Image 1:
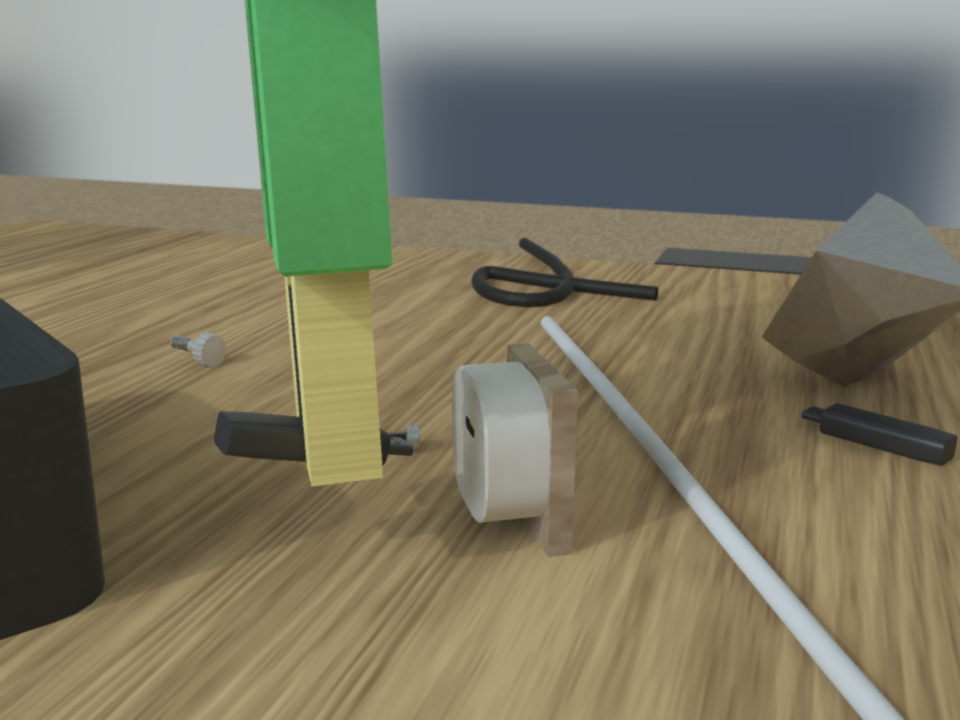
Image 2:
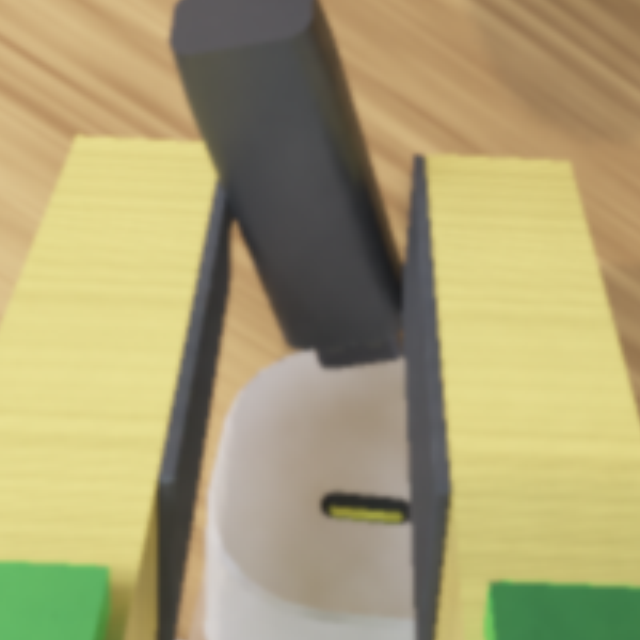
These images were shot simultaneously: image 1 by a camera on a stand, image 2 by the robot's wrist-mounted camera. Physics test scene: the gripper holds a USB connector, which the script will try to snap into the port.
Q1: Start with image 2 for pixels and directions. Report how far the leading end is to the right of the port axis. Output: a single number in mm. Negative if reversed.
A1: -1
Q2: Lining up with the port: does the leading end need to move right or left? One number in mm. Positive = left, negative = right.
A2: -1
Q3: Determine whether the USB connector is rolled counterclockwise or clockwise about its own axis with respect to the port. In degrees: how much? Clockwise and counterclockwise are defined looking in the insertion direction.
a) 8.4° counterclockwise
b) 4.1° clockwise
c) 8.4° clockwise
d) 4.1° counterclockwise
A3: d
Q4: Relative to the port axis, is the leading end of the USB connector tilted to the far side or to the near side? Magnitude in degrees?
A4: 15.2° to the far side
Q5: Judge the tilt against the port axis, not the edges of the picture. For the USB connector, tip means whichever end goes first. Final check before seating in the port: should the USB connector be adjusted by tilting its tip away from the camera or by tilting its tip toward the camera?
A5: It should be adjusted by tilting its tip 15.2° toward the camera.
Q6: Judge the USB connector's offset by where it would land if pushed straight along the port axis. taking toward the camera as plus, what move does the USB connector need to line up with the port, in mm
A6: +3 mm
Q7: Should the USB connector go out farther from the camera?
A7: No
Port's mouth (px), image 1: [469, 426]
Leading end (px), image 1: [406, 447]
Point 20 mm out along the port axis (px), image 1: [385, 433]
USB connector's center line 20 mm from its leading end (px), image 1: [325, 440]
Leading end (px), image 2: [362, 355]
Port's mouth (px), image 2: [366, 508]
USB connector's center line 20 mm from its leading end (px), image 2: [313, 216]
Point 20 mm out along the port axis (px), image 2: [380, 340]
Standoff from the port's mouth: 15 mm
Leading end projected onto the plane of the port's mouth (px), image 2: [353, 481]
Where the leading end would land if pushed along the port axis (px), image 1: [471, 441]
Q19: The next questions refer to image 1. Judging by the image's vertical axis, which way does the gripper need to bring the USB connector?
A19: Up
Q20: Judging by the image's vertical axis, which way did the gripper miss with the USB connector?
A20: Down
